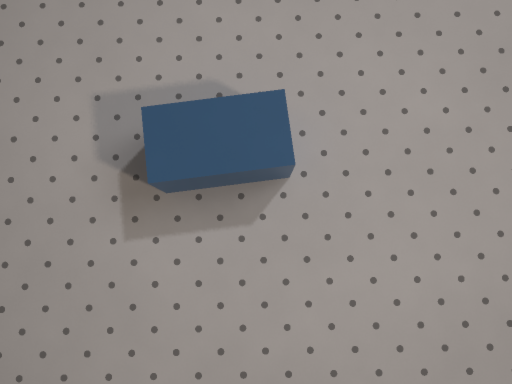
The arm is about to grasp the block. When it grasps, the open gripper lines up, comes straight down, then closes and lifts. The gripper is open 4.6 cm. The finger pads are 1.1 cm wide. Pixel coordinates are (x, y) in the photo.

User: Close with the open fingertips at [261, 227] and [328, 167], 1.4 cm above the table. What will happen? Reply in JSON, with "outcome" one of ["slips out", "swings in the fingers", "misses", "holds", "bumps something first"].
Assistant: {"outcome": "misses"}
